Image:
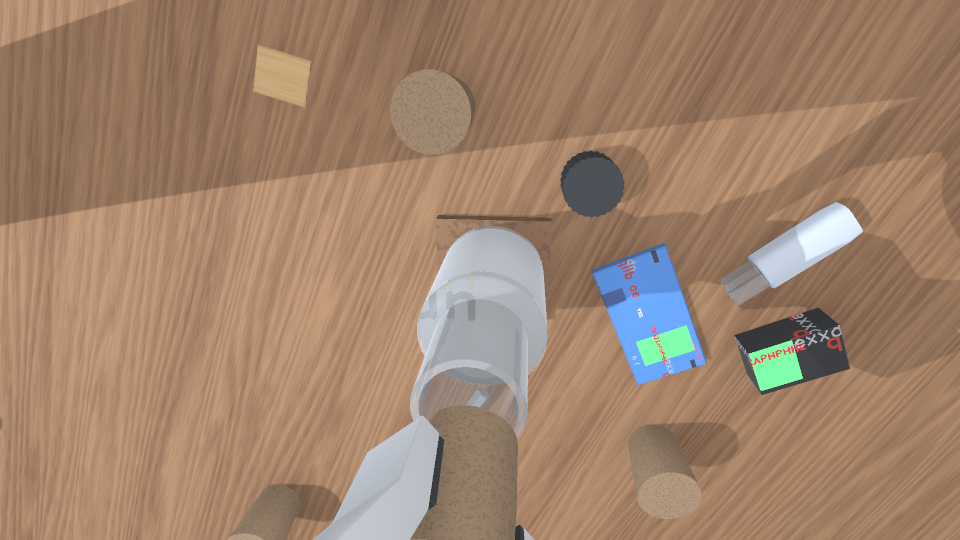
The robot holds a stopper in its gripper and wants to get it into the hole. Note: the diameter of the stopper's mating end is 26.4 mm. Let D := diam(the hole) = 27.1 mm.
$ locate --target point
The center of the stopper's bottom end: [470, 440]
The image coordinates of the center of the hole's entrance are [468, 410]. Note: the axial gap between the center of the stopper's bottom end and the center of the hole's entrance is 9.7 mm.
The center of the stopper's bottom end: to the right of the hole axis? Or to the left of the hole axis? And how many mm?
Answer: right, 2 mm
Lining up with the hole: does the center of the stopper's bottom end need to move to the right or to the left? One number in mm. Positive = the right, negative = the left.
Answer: -2
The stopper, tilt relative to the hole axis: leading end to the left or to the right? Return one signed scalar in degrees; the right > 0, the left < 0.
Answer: 3
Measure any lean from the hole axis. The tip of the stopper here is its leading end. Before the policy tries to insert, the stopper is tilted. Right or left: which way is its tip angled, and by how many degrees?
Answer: Right, 3 degrees
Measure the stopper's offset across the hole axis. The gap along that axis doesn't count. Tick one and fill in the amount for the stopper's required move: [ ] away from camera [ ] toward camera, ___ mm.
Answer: Toward camera, 1 mm
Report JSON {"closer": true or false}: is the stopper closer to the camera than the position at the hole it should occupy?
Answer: {"closer": false}
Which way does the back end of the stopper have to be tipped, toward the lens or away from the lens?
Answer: Toward the lens
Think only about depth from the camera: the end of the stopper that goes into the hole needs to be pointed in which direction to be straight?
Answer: Away from the camera
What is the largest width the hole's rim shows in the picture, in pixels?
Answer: 101 px
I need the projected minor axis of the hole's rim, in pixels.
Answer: 82 px
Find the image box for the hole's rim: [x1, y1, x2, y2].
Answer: [418, 367, 518, 450]
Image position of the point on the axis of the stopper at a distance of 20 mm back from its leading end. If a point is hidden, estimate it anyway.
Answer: [454, 513]
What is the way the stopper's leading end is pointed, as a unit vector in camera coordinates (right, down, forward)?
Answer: [0.15, -0.50, 0.86]
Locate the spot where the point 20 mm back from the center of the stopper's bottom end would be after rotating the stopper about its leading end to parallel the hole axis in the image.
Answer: [460, 505]
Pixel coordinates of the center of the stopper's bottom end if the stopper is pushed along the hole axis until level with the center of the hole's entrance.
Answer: [474, 415]
